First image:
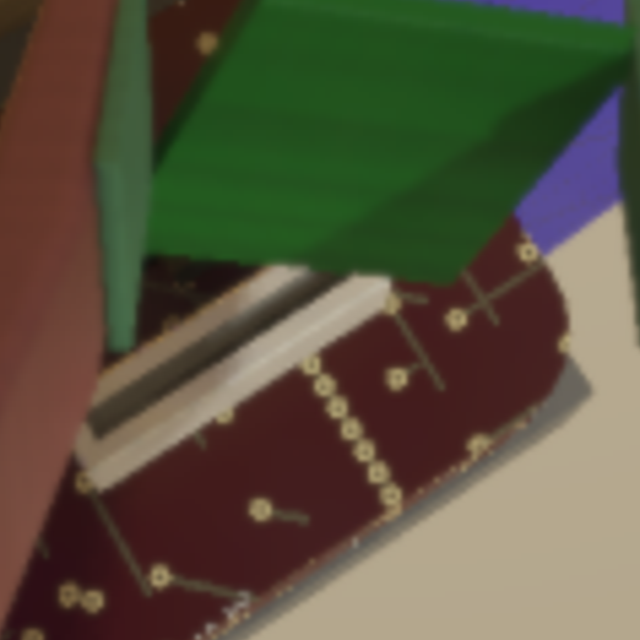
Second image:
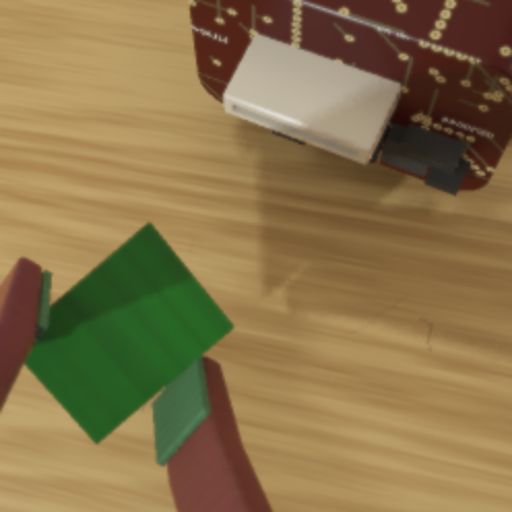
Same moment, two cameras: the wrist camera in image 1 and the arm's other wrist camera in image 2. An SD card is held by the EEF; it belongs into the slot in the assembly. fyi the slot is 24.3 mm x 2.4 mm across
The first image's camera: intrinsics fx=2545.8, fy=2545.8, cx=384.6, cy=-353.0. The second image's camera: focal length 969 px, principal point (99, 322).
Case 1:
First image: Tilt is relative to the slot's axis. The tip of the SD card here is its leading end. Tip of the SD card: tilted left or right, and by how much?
Left by 18°

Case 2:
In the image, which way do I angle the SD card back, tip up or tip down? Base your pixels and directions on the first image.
Tip up

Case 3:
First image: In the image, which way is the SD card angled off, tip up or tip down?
Tip down

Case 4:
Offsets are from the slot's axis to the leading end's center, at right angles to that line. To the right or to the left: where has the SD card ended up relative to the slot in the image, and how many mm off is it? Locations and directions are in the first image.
To the right, 4.2 mm

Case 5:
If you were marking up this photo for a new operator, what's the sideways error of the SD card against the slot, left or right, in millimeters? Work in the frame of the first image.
Right, 4.2 mm

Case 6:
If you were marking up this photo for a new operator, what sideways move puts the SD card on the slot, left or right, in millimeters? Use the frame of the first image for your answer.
Left, 4.2 mm

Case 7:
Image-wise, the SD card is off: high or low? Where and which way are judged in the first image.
High

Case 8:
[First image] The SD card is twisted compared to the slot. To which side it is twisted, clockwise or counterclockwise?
Clockwise

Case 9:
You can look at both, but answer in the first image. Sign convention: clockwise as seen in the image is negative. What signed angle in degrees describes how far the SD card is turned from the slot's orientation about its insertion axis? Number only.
-33

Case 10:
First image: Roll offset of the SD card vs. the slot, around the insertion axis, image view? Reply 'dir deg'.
cw 33
